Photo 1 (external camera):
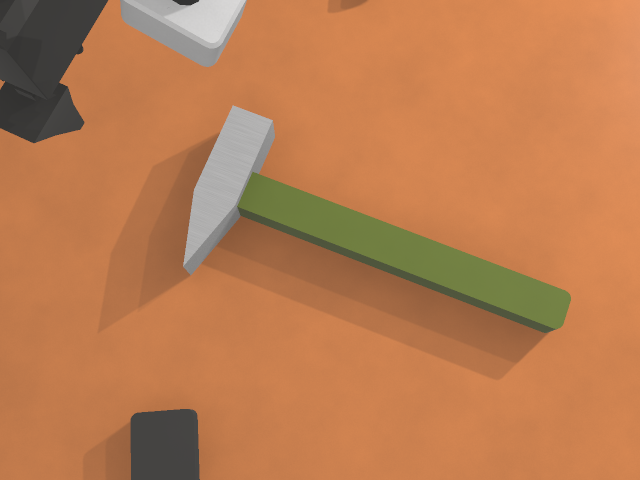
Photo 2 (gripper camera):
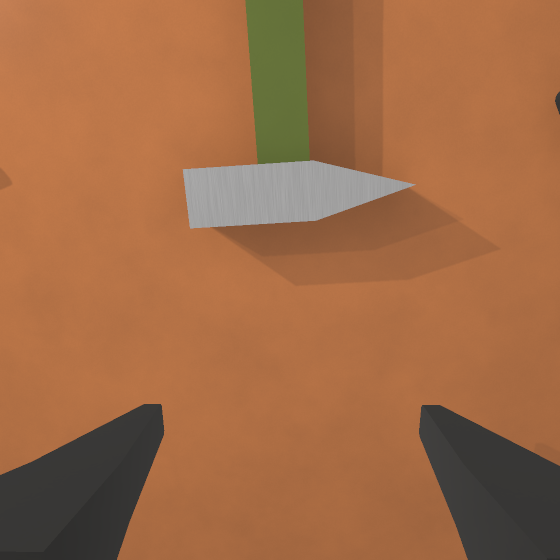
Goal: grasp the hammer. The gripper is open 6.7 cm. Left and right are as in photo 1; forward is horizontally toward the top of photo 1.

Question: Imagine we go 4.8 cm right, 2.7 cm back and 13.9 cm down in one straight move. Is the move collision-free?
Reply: No.
